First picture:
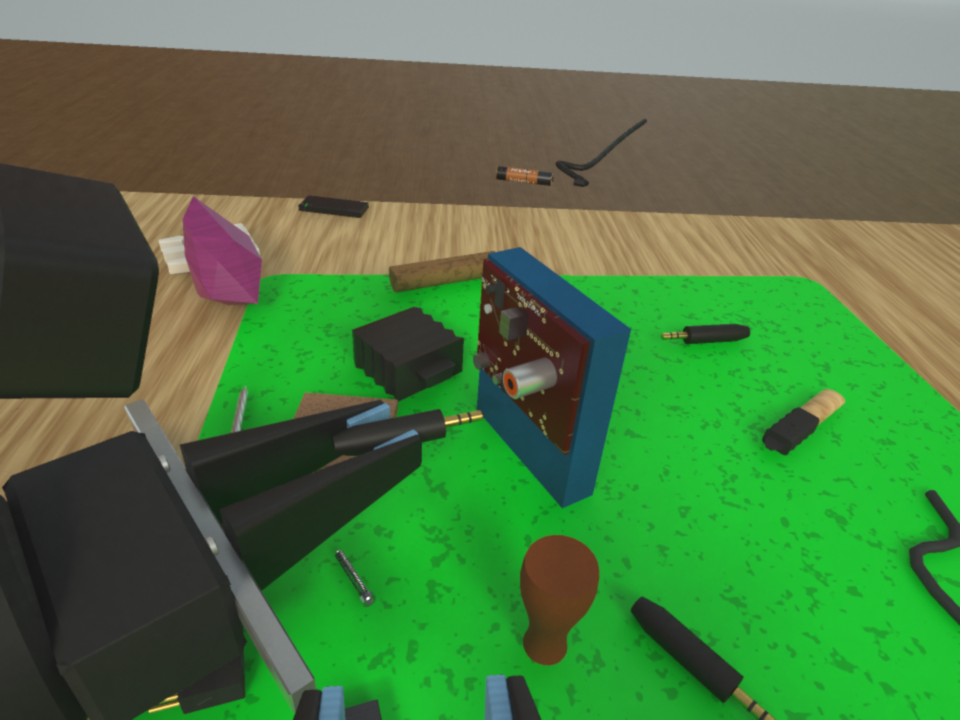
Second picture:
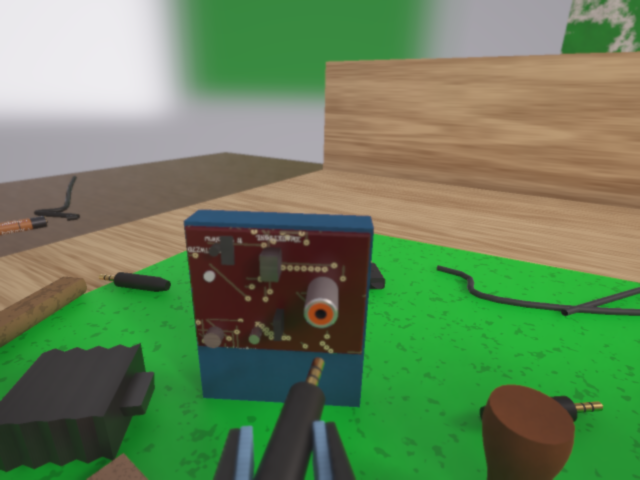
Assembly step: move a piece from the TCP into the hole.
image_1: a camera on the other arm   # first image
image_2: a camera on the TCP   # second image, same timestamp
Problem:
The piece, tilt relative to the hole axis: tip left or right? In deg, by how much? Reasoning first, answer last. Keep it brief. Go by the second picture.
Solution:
Tip at (318, 361)
30 mm back along its center line: (288, 451)
If it were straight, that would be at (310, 455)
The difference has a component of 22.6 px left
At about 4.73 px/mm, that's 22.6 / 4.73 = 4.8 mm
Its tail end leans asin(4.8 / 30) = 9° that way, so its tip points right
=> Right, 9°

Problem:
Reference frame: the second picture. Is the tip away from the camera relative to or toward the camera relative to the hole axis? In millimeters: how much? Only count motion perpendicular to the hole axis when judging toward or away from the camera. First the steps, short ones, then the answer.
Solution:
The second picture: tip at (318, 361), hole at (320, 314)
The first picture: tip at (481, 415), hole at (510, 384)
Let g be the gap along the axis, d the offset away from the second picture's camera, and s the offset to the right in the second picture
s ≈ 0.7 mm
In the second picture it looks 13.3 mm out along the axis: 0.53 g + 0.85 d = 13.3
In the first picture it looks 12.0 mm out along the axis: 0.88 g + 0.34 d - 0.32 s = 12.0
Solving: g = 10.3 mm, d = 9.2 mm
=> Away, 9.2 mm
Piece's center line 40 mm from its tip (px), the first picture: (361, 439)
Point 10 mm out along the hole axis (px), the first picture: (484, 392)
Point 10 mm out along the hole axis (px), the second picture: (318, 333)
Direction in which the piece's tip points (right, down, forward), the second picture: [0.21, -0.34, 0.92]
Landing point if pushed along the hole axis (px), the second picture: (320, 339)
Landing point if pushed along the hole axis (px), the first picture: (508, 406)

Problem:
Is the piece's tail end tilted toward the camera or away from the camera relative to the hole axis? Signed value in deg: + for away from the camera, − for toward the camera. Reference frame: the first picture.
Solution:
+6

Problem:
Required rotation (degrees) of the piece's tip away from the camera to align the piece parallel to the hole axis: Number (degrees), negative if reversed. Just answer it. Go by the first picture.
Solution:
+6

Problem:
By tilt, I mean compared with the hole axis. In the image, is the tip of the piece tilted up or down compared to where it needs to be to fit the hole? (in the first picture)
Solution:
down
